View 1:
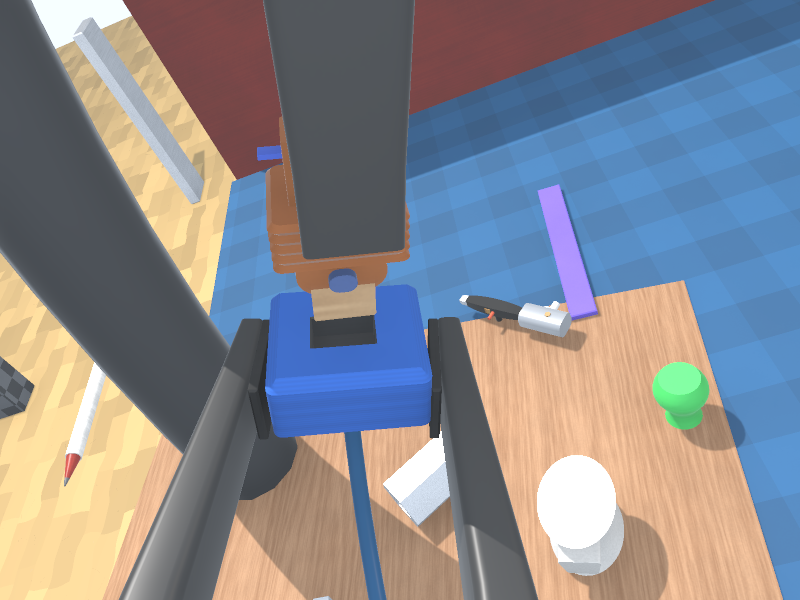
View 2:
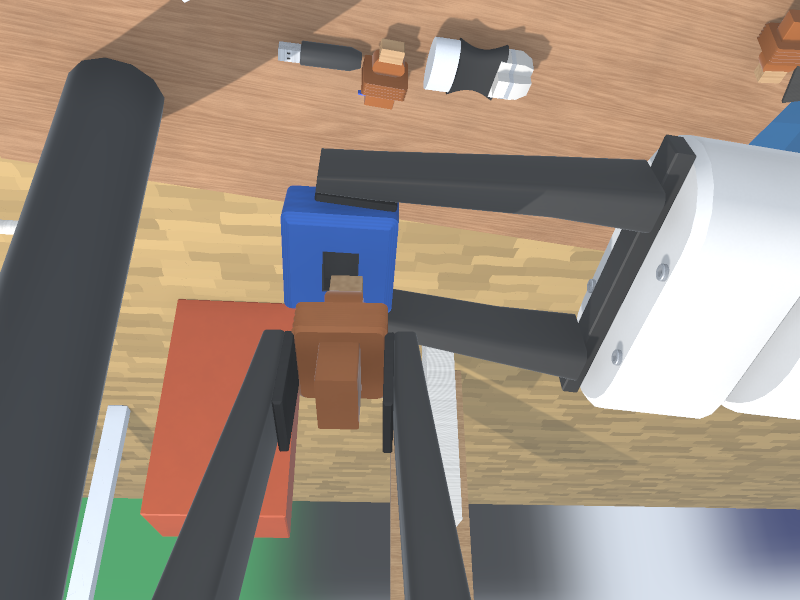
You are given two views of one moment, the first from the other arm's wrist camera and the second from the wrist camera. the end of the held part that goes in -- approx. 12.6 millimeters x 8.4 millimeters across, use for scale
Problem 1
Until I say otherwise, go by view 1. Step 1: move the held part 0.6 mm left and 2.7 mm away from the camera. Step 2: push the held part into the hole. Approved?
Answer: No. Twist the held part 3.3° clockwise, as seen from its tail end. Then make that move, and guide it straight in.
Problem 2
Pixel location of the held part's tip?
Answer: [343, 305]
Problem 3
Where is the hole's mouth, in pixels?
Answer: [342, 329]
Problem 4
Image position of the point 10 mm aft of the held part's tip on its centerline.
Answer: [340, 267]
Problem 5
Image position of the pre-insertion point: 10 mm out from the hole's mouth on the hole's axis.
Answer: [339, 295]
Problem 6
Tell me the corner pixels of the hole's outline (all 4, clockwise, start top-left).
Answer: [311, 317], [372, 313], [375, 342], [311, 347]
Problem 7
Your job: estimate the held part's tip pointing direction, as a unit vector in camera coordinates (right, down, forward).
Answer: [0.01, 0.76, 0.65]
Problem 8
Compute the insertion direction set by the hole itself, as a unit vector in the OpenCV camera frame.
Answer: [0.01, 0.76, 0.65]
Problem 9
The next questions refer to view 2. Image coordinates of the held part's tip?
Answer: [347, 292]
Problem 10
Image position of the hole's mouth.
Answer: [340, 273]
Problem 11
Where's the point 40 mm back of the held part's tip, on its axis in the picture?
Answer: [337, 404]
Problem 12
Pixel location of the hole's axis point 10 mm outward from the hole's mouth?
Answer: [337, 295]
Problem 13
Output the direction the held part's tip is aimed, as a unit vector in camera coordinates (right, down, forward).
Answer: [0.00, -0.65, 0.76]
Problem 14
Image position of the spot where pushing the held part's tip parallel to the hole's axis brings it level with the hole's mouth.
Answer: [349, 271]
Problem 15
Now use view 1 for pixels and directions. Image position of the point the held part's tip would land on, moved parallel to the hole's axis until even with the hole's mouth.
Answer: [346, 338]
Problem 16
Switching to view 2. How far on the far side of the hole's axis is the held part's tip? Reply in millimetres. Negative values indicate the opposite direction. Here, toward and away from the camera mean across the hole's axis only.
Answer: -0.9
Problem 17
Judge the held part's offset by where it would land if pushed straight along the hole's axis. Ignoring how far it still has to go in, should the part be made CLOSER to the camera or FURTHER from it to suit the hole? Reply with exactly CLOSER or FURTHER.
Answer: FURTHER
